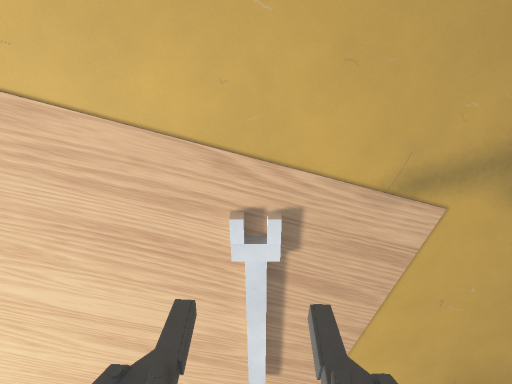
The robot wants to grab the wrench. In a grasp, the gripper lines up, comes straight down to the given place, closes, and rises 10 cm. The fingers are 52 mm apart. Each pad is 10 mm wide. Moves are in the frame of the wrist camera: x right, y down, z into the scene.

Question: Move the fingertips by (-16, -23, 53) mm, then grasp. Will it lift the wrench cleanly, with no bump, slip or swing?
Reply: No

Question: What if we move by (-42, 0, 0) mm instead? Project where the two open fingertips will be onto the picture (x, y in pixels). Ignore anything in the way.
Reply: (105, 306) and (218, 310)

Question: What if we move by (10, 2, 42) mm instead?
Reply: (226, 285) and (314, 288)

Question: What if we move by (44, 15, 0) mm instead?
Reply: (291, 339) and (404, 343)

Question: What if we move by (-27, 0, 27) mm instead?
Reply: (156, 289) and (251, 292)

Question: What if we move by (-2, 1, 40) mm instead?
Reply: (204, 284) and (293, 288)

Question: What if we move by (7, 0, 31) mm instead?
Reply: (218, 287) and (311, 290)
